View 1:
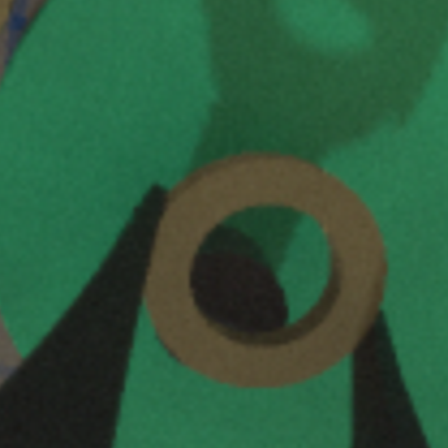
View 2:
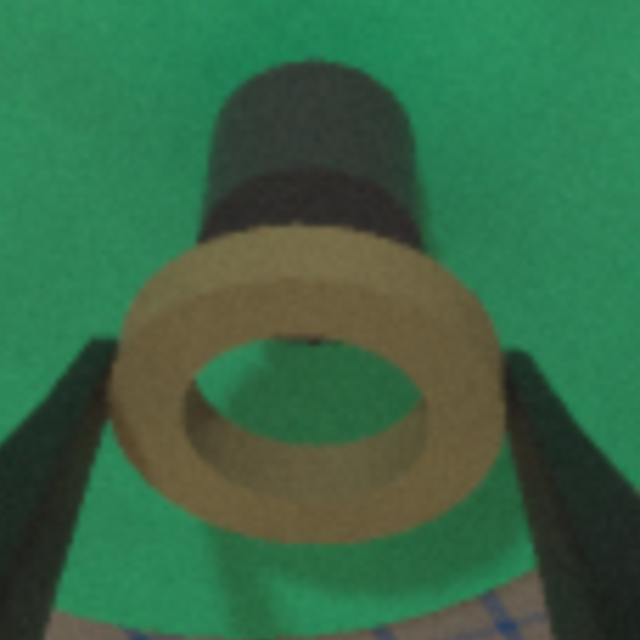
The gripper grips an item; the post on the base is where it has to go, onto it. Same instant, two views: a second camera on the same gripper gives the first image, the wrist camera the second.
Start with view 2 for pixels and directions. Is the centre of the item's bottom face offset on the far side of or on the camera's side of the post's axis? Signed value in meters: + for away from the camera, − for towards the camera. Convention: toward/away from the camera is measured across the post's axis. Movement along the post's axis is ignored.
0.0103
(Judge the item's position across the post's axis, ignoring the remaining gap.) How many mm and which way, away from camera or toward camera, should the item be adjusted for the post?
10.3 mm toward the camera.
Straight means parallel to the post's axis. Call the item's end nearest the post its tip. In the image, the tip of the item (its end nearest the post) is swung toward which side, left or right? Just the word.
right
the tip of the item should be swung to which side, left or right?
left
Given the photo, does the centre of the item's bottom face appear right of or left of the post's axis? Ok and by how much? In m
0.0003 m right
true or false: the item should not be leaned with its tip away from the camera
false
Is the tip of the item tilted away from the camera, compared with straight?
No
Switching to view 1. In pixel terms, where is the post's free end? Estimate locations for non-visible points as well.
(220, 314)
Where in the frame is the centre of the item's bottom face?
(257, 264)
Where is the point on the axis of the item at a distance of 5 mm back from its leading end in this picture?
(264, 273)
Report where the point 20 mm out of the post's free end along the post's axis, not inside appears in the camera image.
(234, 359)
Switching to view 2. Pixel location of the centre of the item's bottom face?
(310, 367)
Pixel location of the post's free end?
(309, 259)
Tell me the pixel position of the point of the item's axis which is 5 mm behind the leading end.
(306, 406)
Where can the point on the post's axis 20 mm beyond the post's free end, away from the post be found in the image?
(304, 412)
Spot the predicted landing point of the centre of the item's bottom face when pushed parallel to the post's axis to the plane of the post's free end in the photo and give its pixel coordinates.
(310, 345)
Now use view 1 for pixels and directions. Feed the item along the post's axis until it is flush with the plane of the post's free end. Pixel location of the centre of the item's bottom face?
(255, 259)
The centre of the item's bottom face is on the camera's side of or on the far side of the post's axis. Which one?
camera's side
